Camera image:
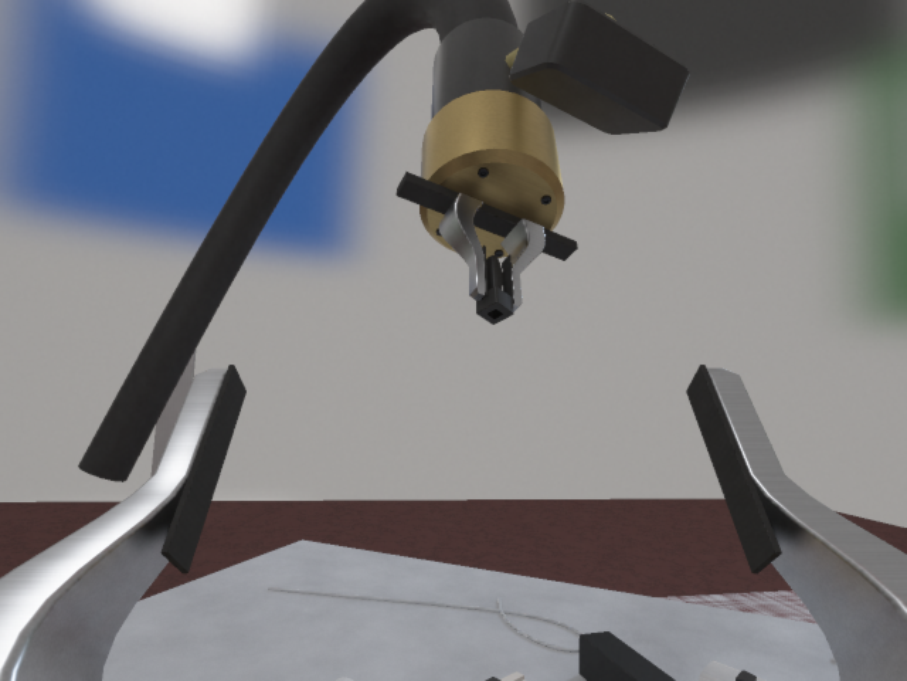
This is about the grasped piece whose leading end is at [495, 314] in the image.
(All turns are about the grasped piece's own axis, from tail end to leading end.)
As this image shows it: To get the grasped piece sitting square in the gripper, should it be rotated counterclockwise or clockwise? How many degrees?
18.9° counterclockwise

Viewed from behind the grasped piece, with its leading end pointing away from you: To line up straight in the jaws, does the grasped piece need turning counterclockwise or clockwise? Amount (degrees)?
18.9° clockwise
